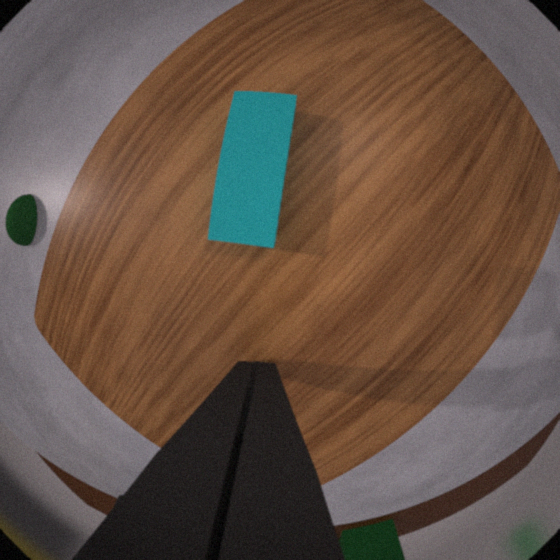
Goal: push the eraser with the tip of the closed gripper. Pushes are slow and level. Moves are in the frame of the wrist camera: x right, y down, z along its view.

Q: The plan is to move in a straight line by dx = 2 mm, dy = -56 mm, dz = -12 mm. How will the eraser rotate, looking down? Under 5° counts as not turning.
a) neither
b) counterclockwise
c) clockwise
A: a
